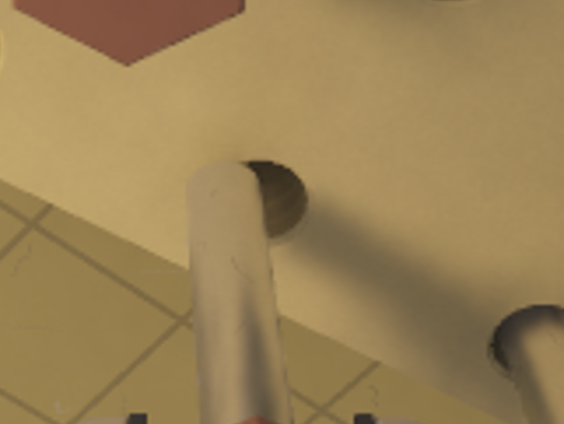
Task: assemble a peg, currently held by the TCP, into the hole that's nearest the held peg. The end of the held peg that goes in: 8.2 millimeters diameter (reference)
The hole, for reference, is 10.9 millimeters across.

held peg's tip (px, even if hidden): (222, 187)
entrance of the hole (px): (259, 204)
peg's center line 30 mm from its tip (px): (243, 396)
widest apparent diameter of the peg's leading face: 61 px
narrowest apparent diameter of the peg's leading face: 50 px
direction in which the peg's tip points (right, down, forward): [0.00, -0.42, 0.91]
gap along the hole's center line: 2 mm
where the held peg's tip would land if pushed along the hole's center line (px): (221, 178)
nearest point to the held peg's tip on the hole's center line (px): (260, 214)

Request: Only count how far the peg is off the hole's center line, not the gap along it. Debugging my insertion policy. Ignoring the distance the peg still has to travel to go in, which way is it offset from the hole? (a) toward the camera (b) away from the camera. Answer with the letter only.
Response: a

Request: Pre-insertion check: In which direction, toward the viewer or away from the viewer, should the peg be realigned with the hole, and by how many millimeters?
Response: Away from the viewer, 4 mm

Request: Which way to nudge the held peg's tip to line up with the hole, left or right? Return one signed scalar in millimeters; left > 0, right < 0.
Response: -4

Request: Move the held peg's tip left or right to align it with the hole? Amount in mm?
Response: right, 4 mm

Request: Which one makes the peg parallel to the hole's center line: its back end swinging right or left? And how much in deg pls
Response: 0°
